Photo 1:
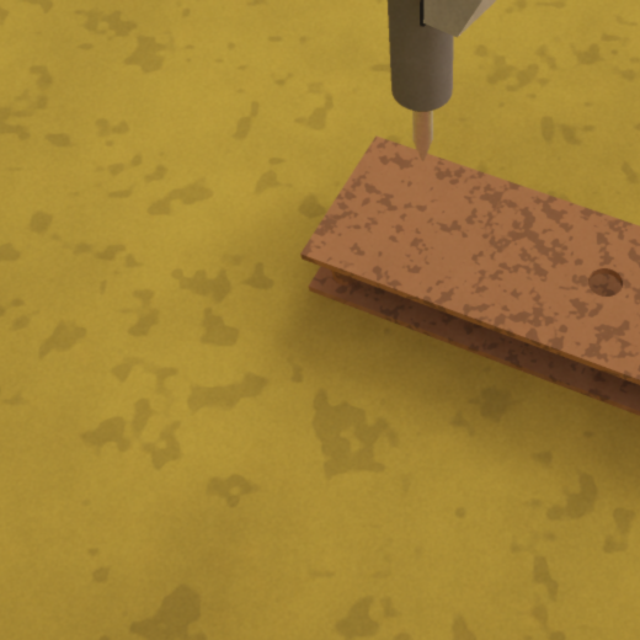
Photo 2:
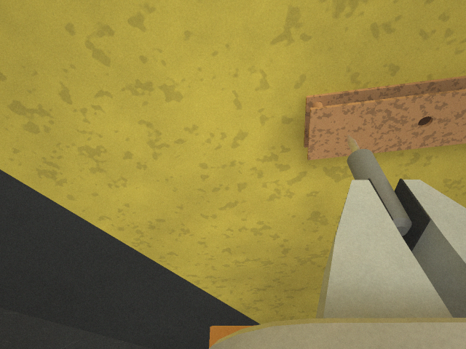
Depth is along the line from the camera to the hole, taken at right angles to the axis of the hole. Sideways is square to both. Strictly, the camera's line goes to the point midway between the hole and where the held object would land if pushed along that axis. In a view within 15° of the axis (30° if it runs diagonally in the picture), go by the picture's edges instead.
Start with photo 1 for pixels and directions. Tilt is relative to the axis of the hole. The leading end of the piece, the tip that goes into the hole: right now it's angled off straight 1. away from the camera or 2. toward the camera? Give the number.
2
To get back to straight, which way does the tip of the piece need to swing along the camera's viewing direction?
Away from the camera
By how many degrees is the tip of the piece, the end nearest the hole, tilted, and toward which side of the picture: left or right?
2° to the left
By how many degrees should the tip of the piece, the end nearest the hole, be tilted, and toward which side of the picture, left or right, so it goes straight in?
2° to the right
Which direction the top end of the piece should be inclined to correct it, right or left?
It should be inclined to the left.
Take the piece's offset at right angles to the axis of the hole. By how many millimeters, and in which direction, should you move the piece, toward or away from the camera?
18.8 mm toward the camera
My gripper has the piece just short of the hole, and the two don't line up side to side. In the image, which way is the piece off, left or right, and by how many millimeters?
Left, 35.7 mm
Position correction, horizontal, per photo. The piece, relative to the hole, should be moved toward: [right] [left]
Right
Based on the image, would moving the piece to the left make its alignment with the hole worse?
Yes
